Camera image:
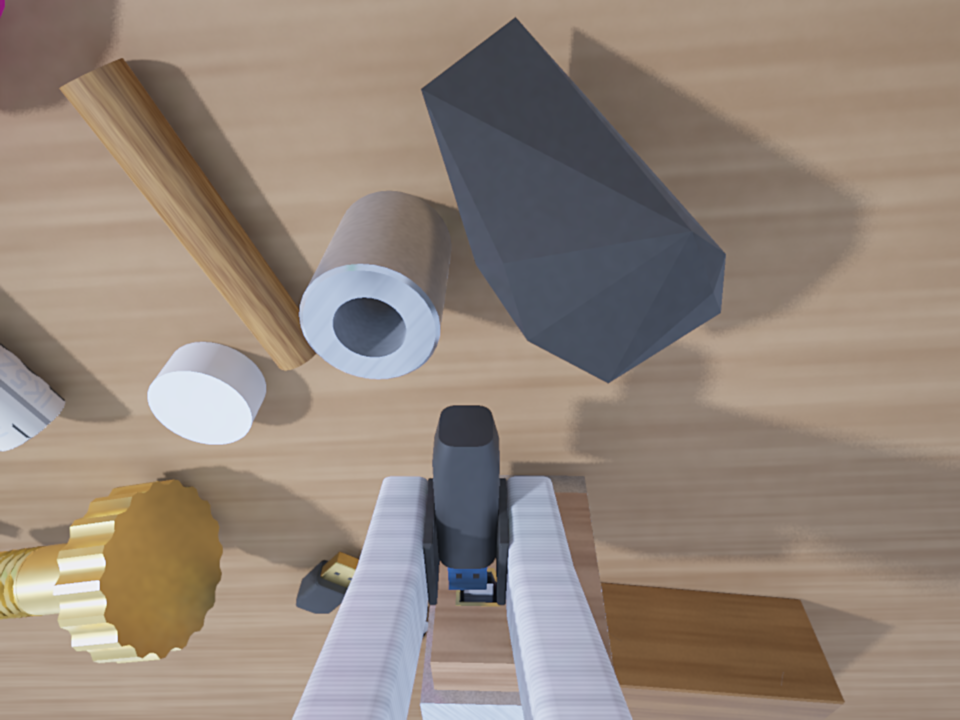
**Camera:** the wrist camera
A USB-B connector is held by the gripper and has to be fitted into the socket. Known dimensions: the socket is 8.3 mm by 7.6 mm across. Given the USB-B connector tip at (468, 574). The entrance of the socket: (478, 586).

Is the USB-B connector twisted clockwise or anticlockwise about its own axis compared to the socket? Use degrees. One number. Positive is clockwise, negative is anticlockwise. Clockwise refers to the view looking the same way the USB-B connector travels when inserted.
-2

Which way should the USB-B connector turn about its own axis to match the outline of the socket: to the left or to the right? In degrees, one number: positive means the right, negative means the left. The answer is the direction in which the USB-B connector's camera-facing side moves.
-2

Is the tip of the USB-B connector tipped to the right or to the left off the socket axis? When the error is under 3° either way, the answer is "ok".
ok

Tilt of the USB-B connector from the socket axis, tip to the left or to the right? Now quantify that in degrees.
Left, 1°

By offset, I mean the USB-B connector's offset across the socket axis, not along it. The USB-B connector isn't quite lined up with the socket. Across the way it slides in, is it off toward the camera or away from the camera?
toward

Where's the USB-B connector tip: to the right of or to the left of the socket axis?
Left

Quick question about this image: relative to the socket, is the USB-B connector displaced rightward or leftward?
It's displaced leftward.
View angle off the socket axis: 30°
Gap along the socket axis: 7 mm
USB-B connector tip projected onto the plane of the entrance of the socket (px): (468, 591)
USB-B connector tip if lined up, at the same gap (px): (478, 569)
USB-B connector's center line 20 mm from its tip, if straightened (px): (465, 518)
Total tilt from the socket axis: 1°
